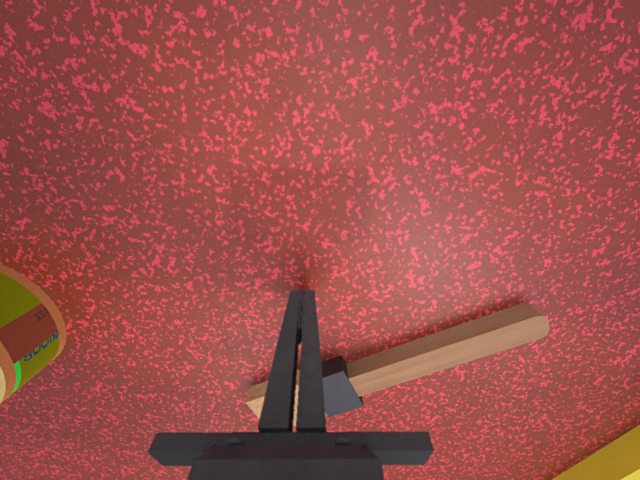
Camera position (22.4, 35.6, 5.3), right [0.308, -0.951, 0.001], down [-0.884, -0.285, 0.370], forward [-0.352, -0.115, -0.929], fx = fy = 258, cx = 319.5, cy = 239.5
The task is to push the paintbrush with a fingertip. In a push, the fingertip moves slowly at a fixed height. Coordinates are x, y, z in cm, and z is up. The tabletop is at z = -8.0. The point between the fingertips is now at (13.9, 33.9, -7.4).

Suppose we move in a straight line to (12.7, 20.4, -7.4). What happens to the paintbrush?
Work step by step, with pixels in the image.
The push goes from (303, 297) to (495, 366).
In the image, it goes mostly right.
The center of mass is at (366, 375).
The push's line passes above the center of mass.
Pushing right, above the center of mass, turns it clockwise.
Answer: It slides, and turns clockwise by about 20° (seen from above).

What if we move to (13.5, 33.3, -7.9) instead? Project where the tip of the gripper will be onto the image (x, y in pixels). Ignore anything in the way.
(311, 300)

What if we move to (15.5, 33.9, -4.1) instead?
(309, 310)
